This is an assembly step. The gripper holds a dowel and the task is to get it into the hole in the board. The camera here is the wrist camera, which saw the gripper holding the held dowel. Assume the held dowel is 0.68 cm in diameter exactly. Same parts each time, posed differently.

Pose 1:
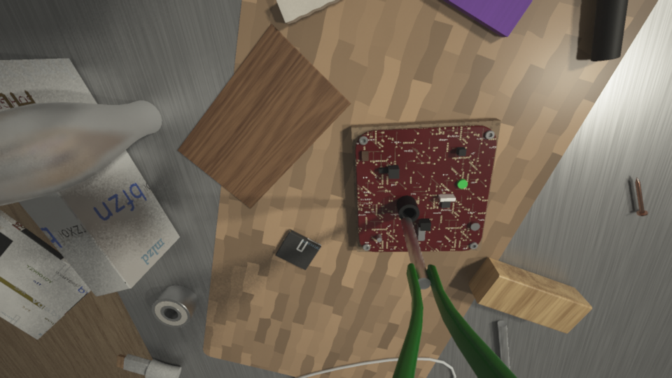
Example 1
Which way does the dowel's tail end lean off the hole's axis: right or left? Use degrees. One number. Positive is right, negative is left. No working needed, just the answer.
0
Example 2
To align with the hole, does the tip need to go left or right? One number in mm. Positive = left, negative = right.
-3.1
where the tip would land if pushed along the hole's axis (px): x=405, y=219
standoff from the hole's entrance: 3.5 mm

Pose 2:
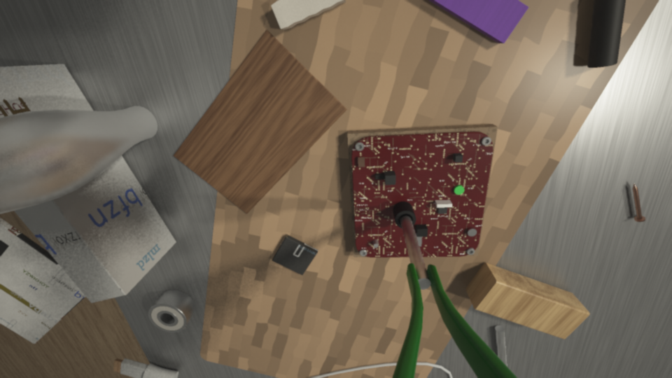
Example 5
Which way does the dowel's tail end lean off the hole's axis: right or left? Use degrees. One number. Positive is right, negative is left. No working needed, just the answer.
0
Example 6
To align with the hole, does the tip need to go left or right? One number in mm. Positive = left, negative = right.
0.0
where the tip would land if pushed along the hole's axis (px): x=405, y=219
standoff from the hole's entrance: 0.9 mm

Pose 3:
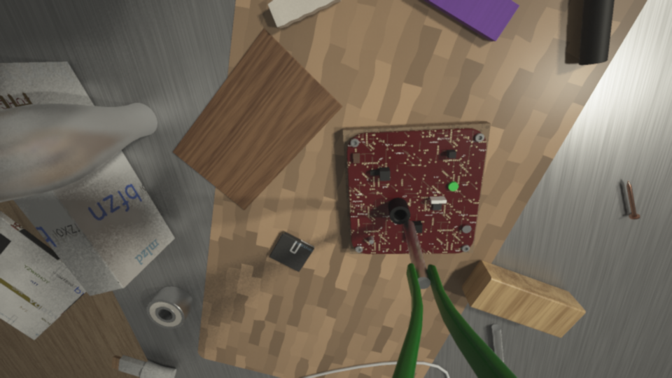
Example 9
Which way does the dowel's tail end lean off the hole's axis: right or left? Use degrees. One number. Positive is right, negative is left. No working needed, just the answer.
-1
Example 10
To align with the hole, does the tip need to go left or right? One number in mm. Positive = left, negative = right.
3.7
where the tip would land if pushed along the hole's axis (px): x=407, y=222
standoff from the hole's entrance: 3.7 mm
